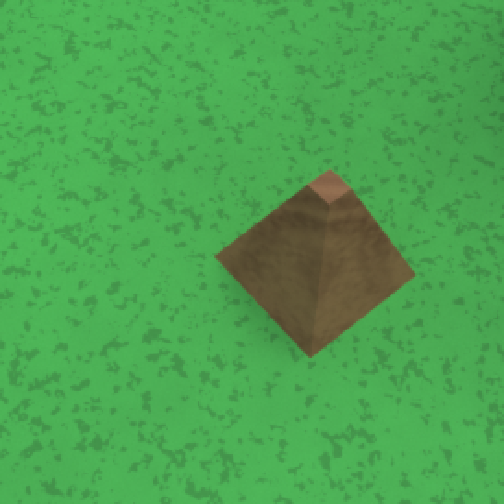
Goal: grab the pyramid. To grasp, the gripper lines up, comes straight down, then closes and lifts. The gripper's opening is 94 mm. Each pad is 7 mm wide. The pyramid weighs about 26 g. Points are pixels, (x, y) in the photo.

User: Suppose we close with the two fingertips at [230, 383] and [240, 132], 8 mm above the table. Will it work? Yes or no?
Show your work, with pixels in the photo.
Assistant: Way in: clear.
The fingers overlap it by 10 mm from their tips.
They meet a corner or a slope.
That's too steep for friction to hold.
Answer: No
